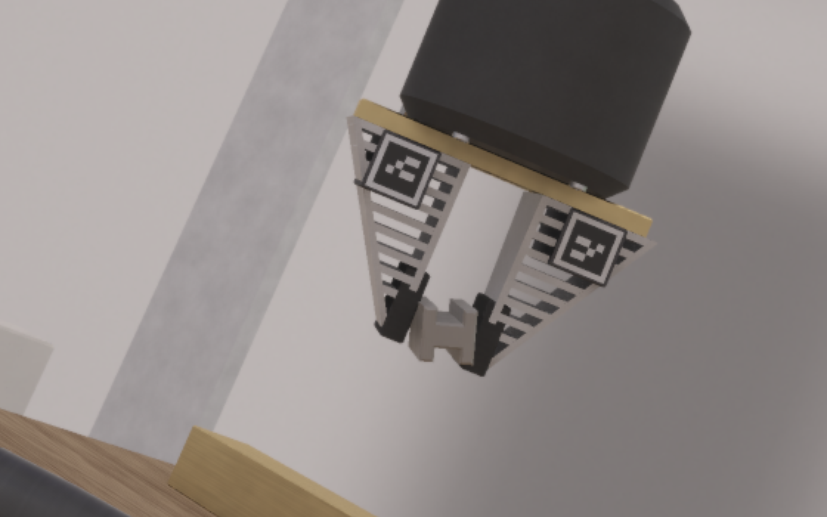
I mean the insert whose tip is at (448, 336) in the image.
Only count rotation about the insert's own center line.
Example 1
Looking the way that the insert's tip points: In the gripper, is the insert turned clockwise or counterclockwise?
Clockwise

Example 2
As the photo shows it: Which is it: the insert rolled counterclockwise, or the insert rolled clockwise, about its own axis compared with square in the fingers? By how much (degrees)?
18° counterclockwise

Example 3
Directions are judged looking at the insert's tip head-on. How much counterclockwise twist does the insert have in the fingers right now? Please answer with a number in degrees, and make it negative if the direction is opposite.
+18
